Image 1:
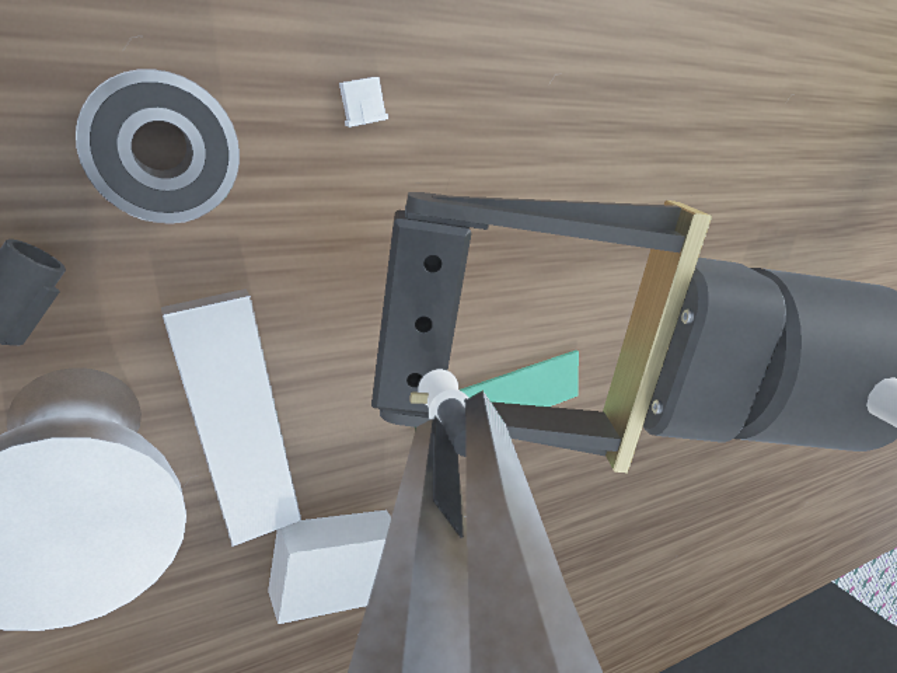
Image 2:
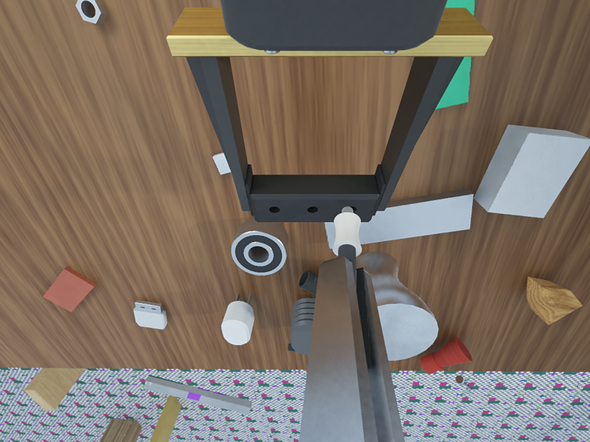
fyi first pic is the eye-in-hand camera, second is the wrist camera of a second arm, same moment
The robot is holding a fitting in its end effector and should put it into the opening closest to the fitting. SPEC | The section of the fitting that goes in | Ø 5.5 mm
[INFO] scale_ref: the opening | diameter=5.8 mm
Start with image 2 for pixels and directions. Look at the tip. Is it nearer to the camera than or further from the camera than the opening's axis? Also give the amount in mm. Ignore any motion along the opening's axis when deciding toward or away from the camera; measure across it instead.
6.2 mm nearer
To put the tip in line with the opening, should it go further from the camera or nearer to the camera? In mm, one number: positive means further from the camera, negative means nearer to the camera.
6.2
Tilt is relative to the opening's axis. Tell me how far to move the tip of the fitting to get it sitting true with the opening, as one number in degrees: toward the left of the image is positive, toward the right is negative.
5°
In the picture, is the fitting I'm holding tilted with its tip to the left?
No
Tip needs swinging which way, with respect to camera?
Toward the camera.
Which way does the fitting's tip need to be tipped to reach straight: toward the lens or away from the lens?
Toward the lens, by 10°.
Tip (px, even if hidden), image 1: [433, 379]
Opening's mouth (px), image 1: [415, 380]
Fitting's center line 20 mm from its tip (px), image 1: [446, 403]
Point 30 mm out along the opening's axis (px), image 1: [415, 427]
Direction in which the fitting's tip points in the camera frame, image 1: [-0.22, -0.28, 0.93]
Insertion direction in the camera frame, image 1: [-0.06, -0.39, 0.92]
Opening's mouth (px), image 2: [351, 209]
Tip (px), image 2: [347, 210]
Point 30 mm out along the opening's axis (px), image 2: [358, 259]
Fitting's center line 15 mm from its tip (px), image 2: [347, 231]
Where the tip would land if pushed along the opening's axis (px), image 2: [346, 203]
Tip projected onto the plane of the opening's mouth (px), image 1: [432, 373]
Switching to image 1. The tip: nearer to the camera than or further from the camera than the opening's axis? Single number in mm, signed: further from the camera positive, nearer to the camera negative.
-2.3
